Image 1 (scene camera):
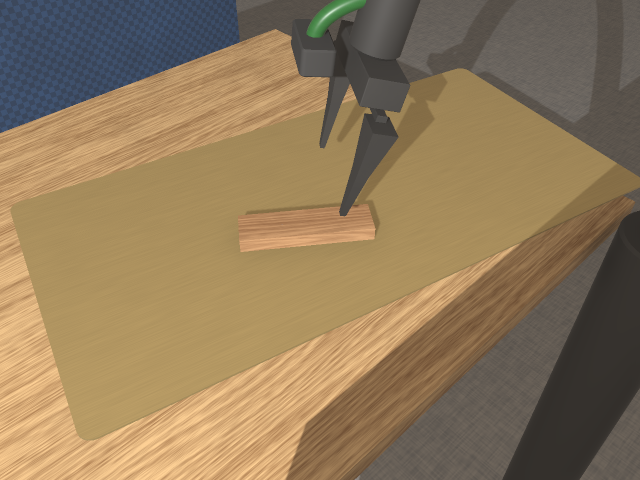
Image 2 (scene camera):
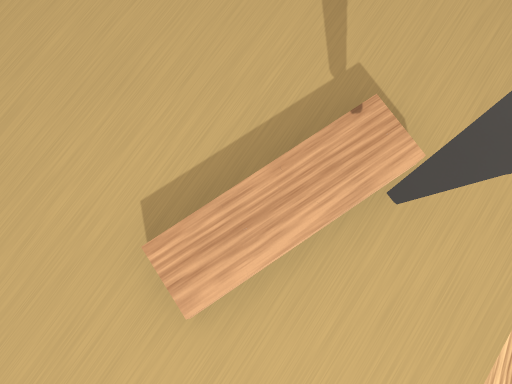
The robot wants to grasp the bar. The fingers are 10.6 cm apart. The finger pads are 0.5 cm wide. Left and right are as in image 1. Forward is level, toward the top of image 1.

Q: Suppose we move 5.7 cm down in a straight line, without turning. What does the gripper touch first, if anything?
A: The table
